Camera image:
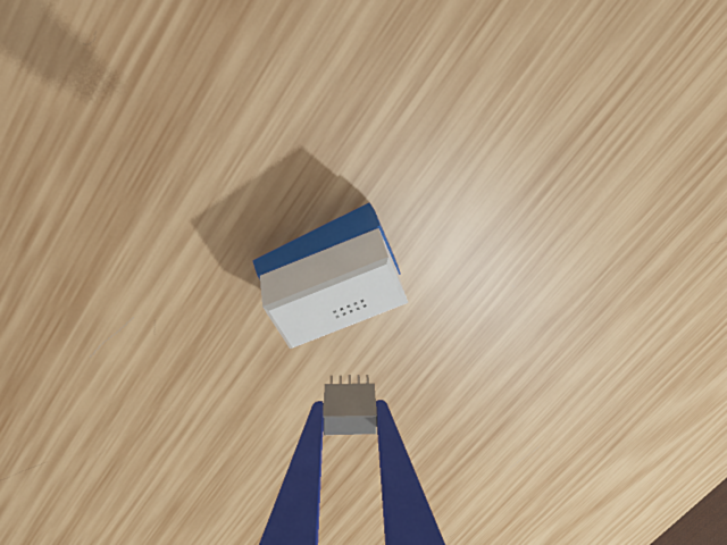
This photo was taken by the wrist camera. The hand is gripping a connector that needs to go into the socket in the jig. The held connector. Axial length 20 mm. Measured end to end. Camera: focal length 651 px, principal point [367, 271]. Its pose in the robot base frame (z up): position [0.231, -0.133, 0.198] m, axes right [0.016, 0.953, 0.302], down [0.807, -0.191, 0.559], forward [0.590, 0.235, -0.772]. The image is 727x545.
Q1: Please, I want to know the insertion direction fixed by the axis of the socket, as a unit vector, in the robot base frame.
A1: [-0.05, 0.13, -0.99]

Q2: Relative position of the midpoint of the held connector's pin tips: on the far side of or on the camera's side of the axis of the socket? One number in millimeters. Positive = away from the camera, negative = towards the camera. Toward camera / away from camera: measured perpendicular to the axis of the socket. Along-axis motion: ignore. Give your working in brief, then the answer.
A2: Leading end at [349, 379], socket at [349, 309]
Gap along the axis ≈ 40.7 mm
Pushed straight in, it lands at [330, 288]
Its miss has a component of 24.0 px towards the camera
Scale that way ≈ 2.22 px/mm
Offset = 24.0 / 2.22 = 10.8 mm
=> -10.8

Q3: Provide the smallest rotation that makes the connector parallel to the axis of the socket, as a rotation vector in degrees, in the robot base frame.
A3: [-8, 13, 2]

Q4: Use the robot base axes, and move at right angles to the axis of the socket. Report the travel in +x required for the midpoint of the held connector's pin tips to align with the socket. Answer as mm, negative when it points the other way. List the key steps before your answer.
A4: Move right ≈ 4.9 mm, along [-0.13, 0.98, 0.13]
Move away from the camera ≈ 10.8 mm, along [0.99, 0.14, -0.03]
x: 4.9 × -0.13 + 10.8 × 0.99 = 10.1 mm
=> +10.1

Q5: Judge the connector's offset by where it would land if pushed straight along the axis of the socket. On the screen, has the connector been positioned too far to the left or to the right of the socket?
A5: It has been positioned too far to the left.

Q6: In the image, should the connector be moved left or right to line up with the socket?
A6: Right

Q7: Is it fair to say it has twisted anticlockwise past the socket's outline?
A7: No

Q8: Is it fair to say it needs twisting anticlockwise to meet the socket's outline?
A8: Yes

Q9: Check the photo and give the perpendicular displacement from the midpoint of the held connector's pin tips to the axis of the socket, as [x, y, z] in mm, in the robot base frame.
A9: [10.1, 6.2, 0.3]

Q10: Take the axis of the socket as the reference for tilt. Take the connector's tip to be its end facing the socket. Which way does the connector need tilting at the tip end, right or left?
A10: Left

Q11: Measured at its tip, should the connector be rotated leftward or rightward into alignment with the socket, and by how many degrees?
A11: Leftward, 6°

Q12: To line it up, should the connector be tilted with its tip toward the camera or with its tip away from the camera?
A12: Tilt it 14° with its tip toward the camera.

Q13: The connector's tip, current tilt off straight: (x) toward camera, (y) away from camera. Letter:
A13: y
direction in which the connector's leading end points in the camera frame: [-0.03, -0.43, 0.90]
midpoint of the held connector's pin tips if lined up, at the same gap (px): [371, 399]
